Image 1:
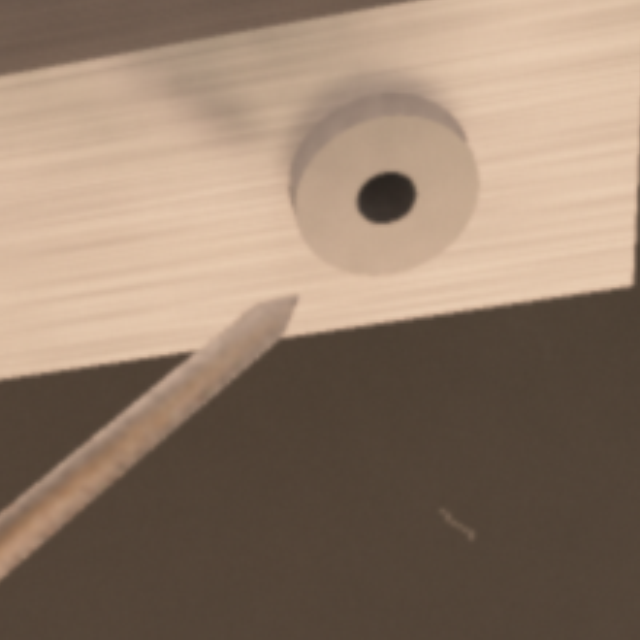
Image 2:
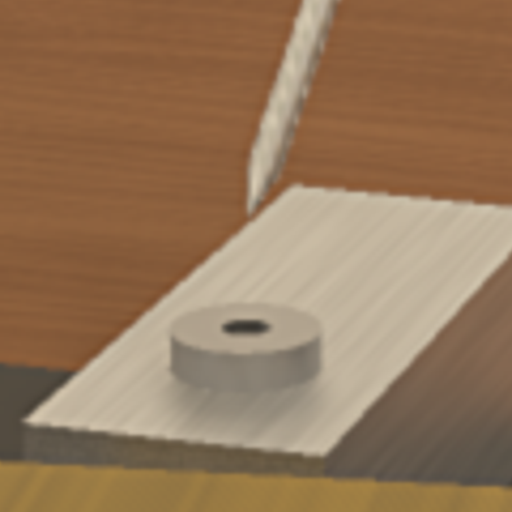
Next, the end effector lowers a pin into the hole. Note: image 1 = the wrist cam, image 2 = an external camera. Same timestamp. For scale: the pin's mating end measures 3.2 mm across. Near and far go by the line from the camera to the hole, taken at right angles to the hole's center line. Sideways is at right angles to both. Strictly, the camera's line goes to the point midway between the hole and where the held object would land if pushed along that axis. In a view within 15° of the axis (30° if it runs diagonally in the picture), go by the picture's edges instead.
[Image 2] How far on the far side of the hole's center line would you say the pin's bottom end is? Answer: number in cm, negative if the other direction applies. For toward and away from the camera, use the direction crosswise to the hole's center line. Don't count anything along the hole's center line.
+0.85
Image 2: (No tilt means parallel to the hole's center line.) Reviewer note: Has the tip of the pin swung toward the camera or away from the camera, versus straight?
The tip has swung 29° toward the camera.
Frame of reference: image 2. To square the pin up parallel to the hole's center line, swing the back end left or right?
Left
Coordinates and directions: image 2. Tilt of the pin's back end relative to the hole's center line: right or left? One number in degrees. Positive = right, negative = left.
+18
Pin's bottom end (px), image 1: (296, 296)
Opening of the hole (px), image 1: (386, 198)
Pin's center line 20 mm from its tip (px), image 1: (164, 407)
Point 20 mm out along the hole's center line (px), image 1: (430, 334)
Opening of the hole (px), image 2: (246, 327)
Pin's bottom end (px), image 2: (248, 214)
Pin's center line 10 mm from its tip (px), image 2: (282, 116)
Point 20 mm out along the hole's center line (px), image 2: (245, 122)
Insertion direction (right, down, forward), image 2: [-0.04, 0.95, 0.29]
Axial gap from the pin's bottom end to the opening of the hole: 0.84 cm
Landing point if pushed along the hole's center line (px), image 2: (249, 298)
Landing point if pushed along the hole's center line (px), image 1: (283, 242)
